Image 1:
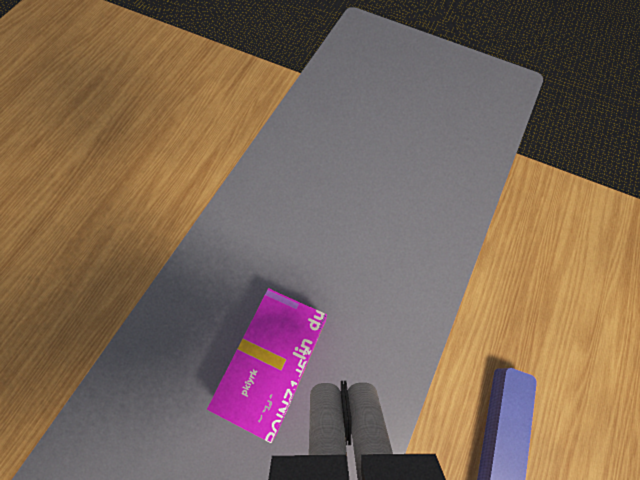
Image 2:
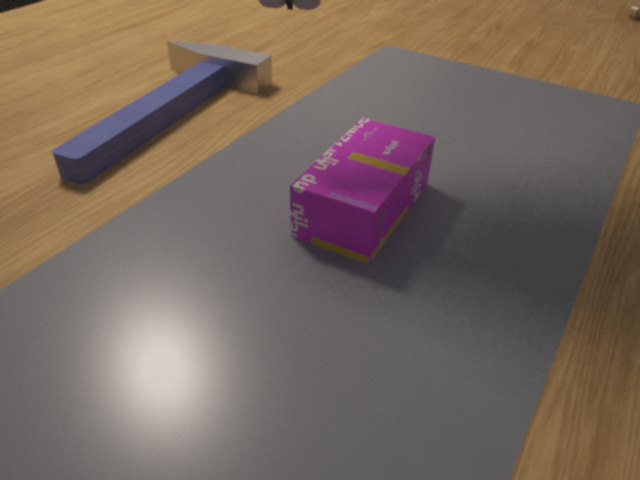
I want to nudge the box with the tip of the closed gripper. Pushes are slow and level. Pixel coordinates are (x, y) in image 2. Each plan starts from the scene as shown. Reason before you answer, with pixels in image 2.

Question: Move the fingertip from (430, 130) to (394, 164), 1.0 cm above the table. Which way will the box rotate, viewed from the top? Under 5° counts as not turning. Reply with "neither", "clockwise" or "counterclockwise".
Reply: Center of mass: (365, 184)
Looking along the push, its line passes 0.1 cm left of the center of mass.
That leaves almost no lever to turn it.
Answer: neither

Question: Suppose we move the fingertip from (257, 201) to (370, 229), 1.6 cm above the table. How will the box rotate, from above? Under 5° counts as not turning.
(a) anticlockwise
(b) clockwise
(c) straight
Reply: Center of mass: (365, 184)
Looking along the push, its line passes 3.7 cm right of the center of mass.
Pushing on the right turns it counterclockwise.
Answer: a

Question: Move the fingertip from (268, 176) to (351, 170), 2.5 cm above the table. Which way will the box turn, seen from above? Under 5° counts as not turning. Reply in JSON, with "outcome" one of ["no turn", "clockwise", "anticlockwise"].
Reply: Center of mass: (365, 184)
Looking along the push, its line passes 0.1 cm right of the center of mass.
The fingertip meets that side 39° from head-on, so it slides along it, and the force ends up right of the center of mass.
That turns it counterclockwise.
Answer: {"outcome": "anticlockwise"}

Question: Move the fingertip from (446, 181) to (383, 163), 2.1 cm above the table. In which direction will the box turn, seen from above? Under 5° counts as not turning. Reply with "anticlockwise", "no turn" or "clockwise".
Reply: Center of mass: (365, 184)
Looking along the push, its line passes 1.5 cm right of the center of mass.
Pushing on the right turns it counterclockwise.
Answer: anticlockwise

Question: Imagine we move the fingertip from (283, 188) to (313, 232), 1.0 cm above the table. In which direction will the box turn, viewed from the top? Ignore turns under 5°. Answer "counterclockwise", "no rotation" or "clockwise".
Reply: Center of mass: (365, 184)
Looking along the push, its line passes 3.9 cm right of the center of mass.
Pushing on the right turns it counterclockwise.
Answer: counterclockwise

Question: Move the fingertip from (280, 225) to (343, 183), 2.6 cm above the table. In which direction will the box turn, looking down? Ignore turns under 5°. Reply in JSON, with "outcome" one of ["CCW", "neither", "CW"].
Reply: Center of mass: (365, 184)
The line of the push goes through the center of mass.
That leaves almost no lever to turn it.
Answer: {"outcome": "neither"}
